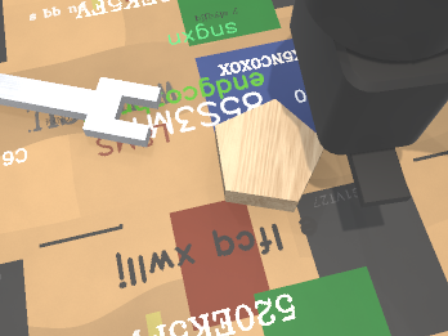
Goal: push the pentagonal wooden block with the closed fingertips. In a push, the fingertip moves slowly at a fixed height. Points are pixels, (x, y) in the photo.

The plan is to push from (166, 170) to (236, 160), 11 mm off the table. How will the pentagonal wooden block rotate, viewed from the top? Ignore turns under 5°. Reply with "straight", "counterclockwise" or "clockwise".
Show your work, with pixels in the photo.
In the photo, it goes mostly right.
The center of mass is at (266, 157).
The push's line passes through the center of mass.
Pushing right, through the center of mass, slides it with almost no turn.
Answer: straight
